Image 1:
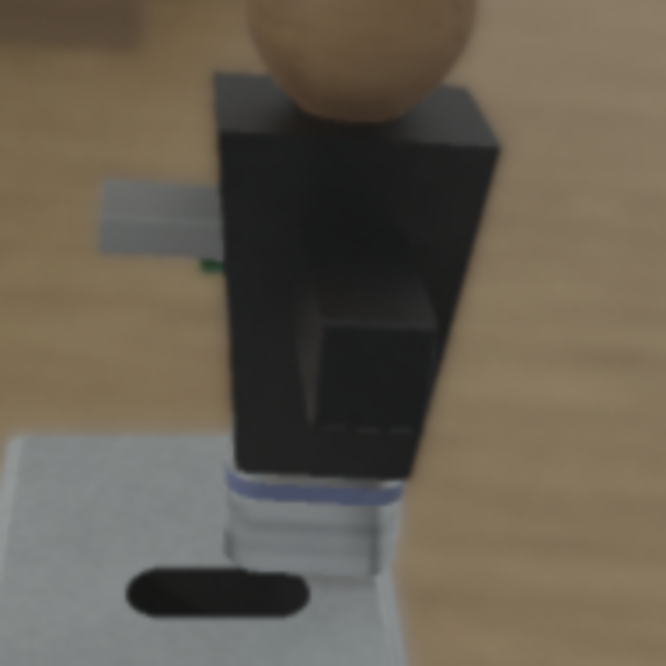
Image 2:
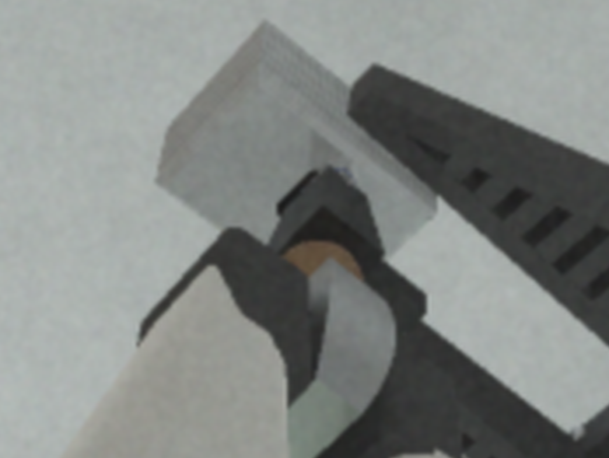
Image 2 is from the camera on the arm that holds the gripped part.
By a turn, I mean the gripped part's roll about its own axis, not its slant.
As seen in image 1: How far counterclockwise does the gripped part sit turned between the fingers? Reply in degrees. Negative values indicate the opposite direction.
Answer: 0
